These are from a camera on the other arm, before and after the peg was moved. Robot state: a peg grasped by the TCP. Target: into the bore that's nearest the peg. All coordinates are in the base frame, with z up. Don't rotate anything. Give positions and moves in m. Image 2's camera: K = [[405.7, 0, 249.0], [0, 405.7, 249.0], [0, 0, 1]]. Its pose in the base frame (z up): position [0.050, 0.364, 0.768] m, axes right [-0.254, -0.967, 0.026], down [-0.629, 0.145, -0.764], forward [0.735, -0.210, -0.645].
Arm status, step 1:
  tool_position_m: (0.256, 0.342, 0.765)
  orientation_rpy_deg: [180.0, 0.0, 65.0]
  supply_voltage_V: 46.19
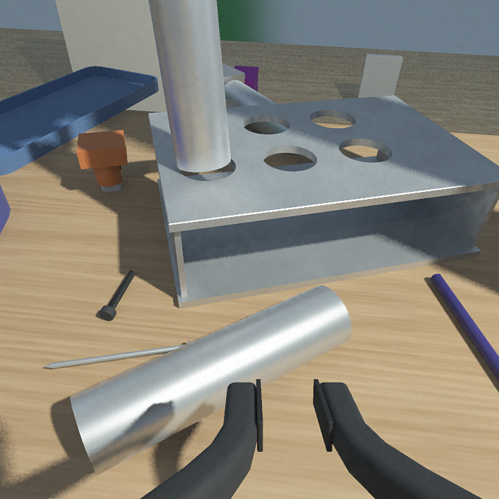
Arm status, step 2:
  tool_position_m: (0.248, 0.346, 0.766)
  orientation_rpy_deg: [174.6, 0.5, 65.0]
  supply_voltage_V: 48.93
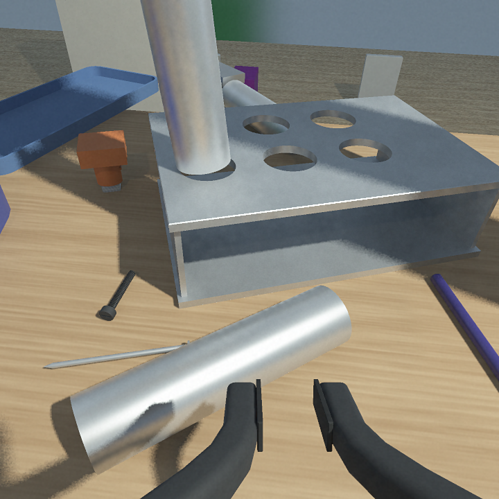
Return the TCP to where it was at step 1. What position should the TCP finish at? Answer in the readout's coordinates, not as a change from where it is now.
(0.256, 0.342, 0.765)
